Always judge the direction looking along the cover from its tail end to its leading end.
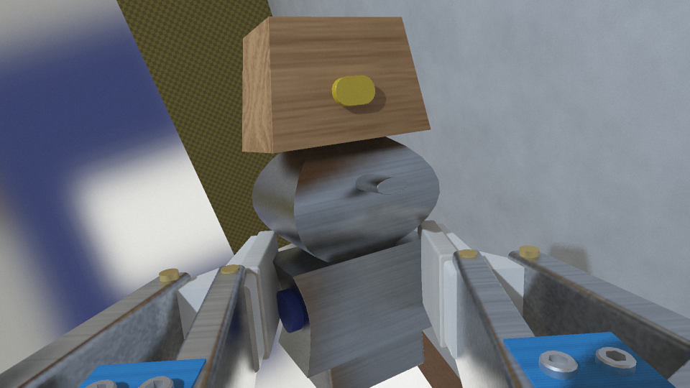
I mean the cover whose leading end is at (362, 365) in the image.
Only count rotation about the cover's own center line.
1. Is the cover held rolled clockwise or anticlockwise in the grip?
Anticlockwise
